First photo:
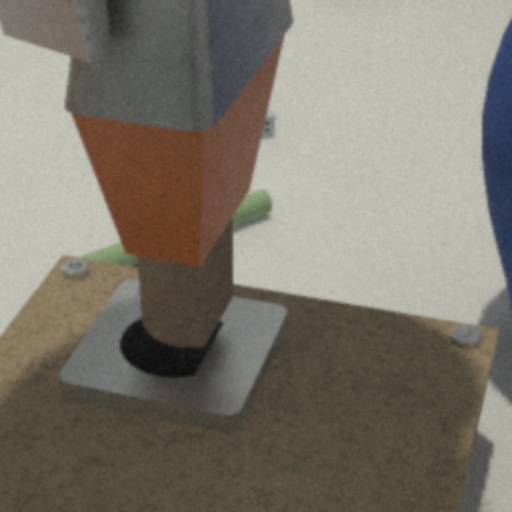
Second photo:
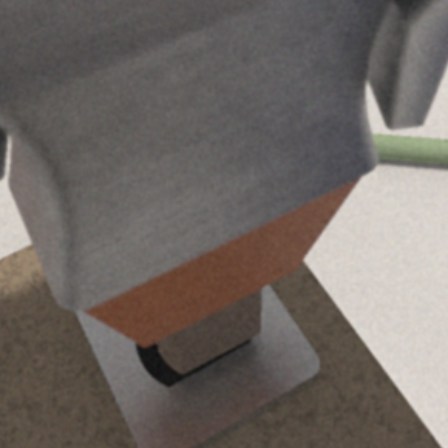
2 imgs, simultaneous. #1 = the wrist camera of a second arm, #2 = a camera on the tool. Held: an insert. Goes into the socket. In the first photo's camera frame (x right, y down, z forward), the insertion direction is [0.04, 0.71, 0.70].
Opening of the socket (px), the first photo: [176, 342]
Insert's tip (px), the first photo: [192, 318]
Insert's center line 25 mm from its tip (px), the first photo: [188, 195]
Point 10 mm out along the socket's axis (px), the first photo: [174, 297]
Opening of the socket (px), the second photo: [192, 333]
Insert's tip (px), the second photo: [207, 329]
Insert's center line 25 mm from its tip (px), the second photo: [200, 258]
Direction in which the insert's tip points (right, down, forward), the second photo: [0.06, 0.66, 0.75]
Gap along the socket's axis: 4.6 mm
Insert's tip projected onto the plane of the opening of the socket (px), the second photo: [208, 340]
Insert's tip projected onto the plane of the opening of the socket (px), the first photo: [192, 338]
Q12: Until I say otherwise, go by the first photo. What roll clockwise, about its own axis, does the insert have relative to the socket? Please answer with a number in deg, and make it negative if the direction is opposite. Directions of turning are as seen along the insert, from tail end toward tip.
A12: 1
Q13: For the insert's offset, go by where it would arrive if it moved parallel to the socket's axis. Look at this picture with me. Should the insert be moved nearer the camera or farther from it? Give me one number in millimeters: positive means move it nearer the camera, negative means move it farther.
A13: +0.9 mm
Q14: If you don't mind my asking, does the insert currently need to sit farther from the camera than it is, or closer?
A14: closer
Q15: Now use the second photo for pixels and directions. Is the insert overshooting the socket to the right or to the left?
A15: right
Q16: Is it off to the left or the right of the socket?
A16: right
